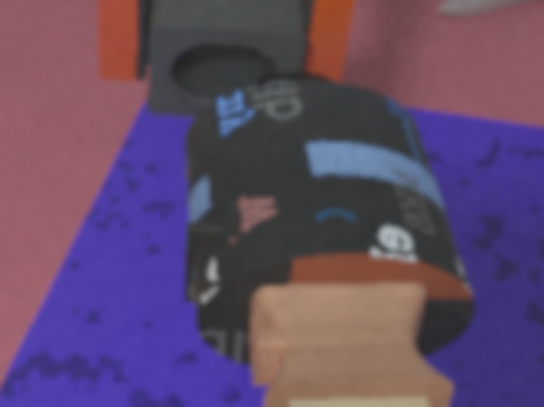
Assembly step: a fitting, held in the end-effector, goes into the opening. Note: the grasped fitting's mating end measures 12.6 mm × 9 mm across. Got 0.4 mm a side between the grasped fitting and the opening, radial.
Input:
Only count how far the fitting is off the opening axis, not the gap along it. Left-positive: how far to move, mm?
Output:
8.9 mm

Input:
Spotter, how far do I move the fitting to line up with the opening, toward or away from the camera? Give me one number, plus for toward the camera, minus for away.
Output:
+1.4 mm

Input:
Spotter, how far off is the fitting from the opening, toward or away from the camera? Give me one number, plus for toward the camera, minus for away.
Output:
-1.4 mm

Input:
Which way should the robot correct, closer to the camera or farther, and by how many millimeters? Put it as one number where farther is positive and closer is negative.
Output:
-1.4 mm

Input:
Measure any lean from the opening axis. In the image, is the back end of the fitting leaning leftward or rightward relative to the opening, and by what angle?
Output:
Rightward, 5°

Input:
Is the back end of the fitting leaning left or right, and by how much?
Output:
Right, 5°

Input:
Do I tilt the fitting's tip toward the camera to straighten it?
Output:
Yes.

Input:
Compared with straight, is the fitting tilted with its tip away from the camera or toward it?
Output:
It's tilted with its tip away from the camera.
